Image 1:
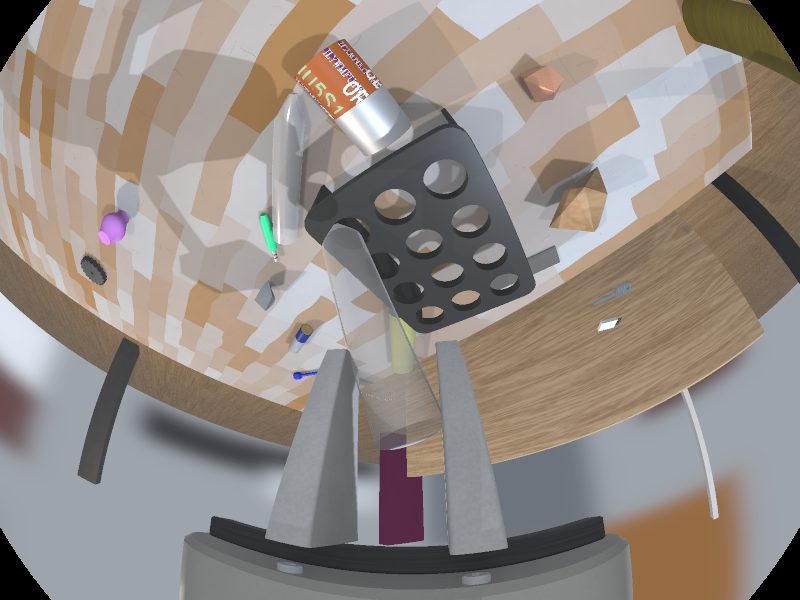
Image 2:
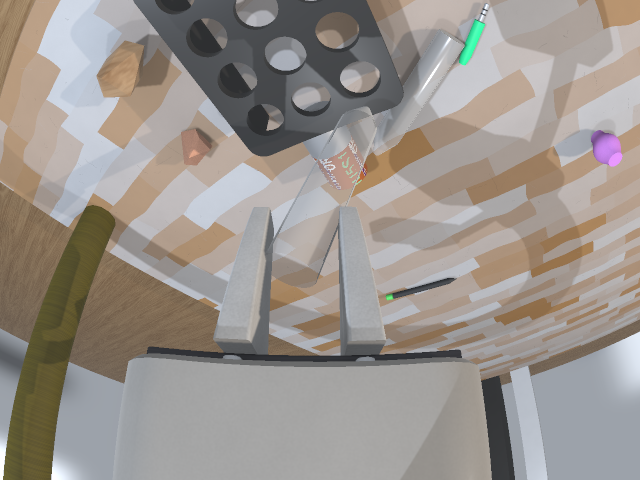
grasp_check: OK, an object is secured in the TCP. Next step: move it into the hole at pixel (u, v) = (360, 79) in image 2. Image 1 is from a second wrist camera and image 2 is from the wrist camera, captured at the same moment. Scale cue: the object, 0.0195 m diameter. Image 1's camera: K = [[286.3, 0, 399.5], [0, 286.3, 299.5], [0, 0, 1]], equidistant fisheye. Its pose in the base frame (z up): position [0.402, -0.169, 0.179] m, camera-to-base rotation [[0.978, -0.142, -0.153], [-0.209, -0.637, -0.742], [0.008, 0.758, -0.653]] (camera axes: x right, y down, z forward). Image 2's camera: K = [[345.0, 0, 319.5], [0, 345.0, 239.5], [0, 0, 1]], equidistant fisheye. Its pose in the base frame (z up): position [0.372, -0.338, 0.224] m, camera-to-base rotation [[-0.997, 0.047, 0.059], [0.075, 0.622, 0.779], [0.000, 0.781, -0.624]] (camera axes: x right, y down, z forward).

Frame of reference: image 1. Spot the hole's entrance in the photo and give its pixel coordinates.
[350, 234]
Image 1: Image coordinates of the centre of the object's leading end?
[337, 227]
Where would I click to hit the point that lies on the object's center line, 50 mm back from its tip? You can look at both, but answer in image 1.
[358, 291]
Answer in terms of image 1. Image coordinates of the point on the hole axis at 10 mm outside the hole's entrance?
[348, 245]
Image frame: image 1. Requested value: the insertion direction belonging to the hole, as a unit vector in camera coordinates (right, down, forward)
[-0.01, -0.76, 0.65]
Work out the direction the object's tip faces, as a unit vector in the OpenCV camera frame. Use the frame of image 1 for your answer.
[-0.33, -0.67, 0.66]
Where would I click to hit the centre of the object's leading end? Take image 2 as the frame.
[365, 110]
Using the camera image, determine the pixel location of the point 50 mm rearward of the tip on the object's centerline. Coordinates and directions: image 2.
[339, 165]
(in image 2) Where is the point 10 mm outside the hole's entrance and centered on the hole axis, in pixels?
[362, 87]
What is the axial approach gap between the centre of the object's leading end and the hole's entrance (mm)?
11 mm
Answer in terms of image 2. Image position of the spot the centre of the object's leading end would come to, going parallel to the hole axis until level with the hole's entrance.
[363, 100]
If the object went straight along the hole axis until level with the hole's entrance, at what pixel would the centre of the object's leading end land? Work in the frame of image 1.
[340, 215]
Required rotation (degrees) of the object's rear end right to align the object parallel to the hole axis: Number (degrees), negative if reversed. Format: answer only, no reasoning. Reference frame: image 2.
18.7
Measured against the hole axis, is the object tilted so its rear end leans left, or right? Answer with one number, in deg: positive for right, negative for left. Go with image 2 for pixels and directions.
-18.7
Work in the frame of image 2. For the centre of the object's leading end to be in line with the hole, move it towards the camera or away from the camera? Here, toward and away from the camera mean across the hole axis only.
Towards
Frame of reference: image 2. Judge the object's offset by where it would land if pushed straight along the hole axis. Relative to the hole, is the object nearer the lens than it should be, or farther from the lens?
Farther
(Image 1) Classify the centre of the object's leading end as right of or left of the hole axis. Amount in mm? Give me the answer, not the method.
Left, 8 mm
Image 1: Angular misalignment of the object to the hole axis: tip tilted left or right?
Left
